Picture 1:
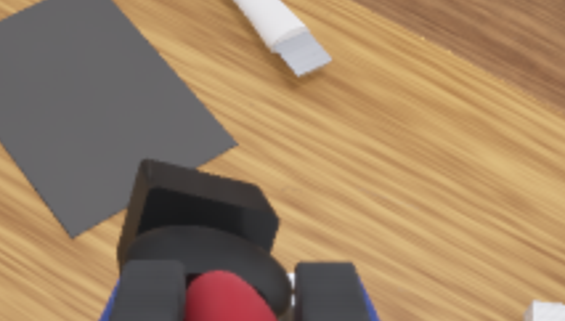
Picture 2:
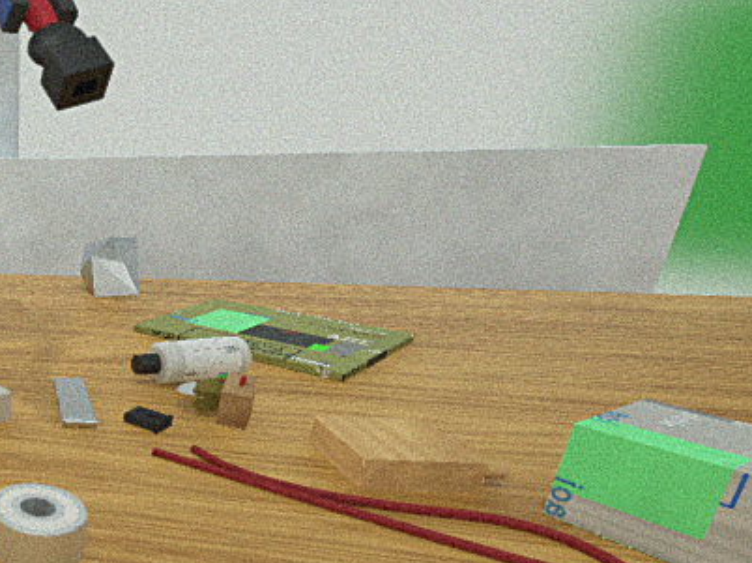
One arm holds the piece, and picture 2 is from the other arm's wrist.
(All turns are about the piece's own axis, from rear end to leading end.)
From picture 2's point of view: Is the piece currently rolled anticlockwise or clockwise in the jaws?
Anticlockwise
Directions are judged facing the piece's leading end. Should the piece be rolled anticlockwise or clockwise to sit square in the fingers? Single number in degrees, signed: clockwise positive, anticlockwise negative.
16
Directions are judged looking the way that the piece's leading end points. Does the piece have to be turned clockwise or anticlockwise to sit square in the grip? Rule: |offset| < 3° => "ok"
Anticlockwise
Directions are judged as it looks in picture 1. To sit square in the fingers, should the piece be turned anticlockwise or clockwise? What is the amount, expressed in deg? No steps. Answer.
Anticlockwise, 16°
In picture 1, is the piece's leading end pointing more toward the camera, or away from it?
Away
